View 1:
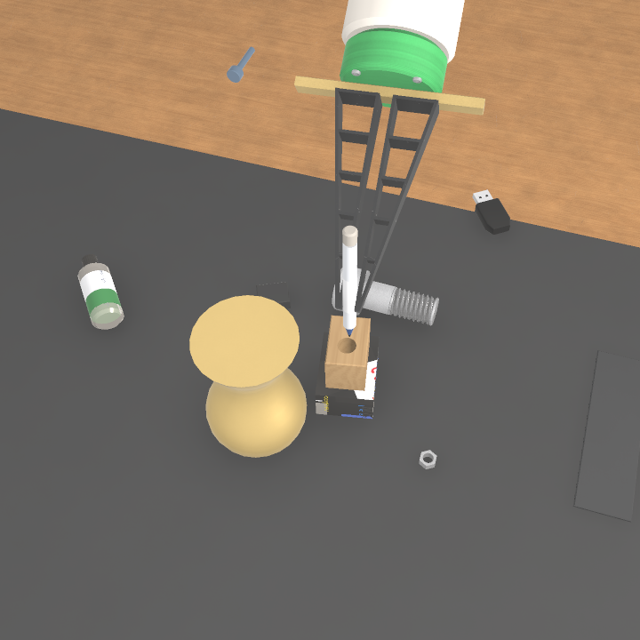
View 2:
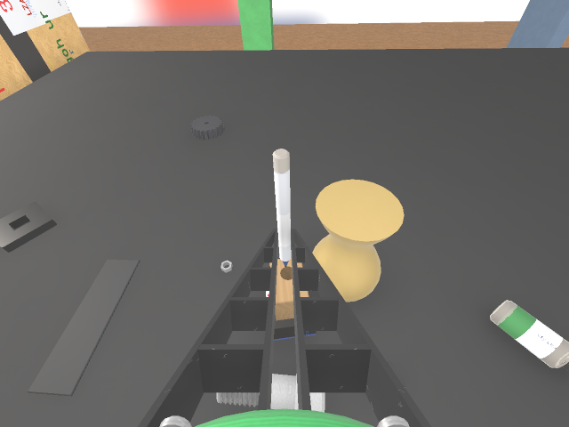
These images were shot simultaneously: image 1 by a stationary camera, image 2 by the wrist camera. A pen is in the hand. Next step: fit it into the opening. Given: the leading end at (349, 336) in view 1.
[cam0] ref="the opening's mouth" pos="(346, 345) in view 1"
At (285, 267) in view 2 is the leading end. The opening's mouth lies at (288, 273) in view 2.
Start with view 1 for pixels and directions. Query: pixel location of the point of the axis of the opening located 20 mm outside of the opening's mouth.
(346, 326)
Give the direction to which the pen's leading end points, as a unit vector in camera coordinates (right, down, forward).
[0.03, 0.57, 0.82]
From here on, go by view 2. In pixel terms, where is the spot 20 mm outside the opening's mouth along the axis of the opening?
(287, 257)
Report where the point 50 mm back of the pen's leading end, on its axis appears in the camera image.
(283, 219)
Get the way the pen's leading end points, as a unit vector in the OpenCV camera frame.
[0.03, 0.68, 0.73]
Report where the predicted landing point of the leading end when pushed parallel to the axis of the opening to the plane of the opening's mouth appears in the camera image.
(286, 274)
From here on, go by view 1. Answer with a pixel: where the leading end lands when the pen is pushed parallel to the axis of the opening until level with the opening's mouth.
(349, 345)
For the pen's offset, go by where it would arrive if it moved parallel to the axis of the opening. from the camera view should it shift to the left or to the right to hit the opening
to the left
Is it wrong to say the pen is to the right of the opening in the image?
No
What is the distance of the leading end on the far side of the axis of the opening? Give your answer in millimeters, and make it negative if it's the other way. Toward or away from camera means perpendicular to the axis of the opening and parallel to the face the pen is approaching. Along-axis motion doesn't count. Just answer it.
0.4
